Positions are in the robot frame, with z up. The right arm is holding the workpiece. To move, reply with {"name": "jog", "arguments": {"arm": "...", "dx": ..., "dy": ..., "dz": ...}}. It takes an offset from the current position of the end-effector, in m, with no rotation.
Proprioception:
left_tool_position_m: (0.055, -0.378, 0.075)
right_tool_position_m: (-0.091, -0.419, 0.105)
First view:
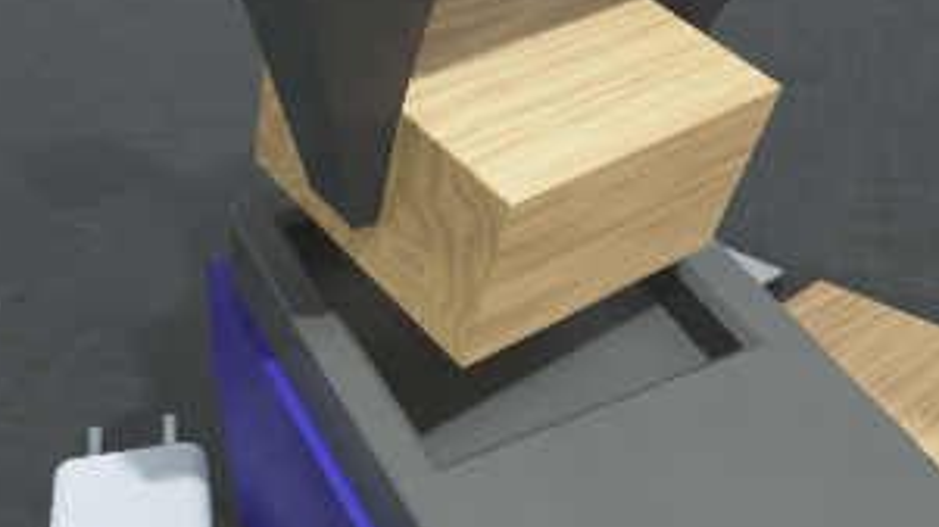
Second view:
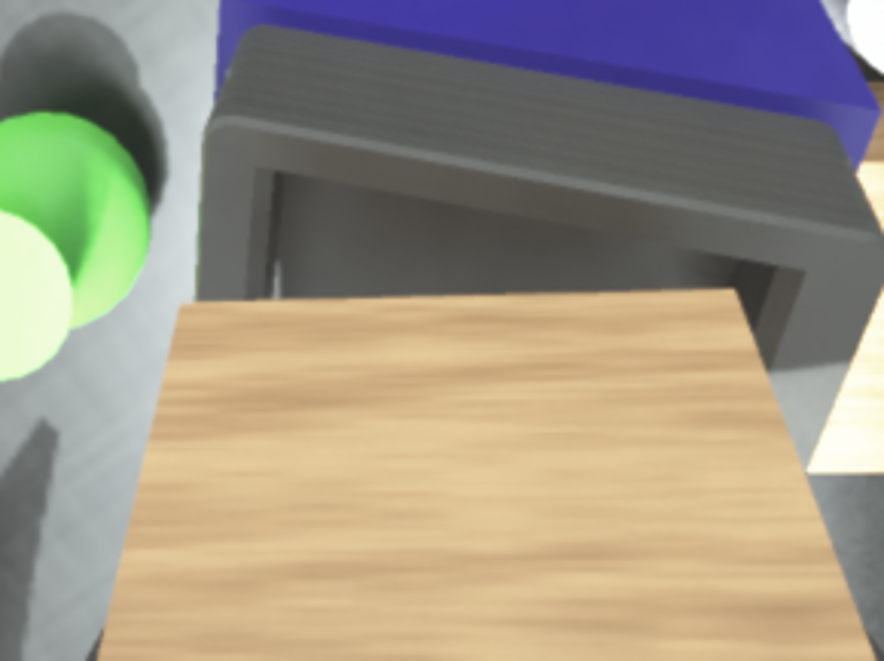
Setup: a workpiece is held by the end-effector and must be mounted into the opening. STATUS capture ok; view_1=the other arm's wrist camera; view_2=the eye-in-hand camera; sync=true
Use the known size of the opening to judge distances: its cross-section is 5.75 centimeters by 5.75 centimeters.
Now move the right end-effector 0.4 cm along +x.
{"name": "jog", "arguments": {"arm": "right", "dx": 0.004, "dy": 0.000, "dz": 0.000}}
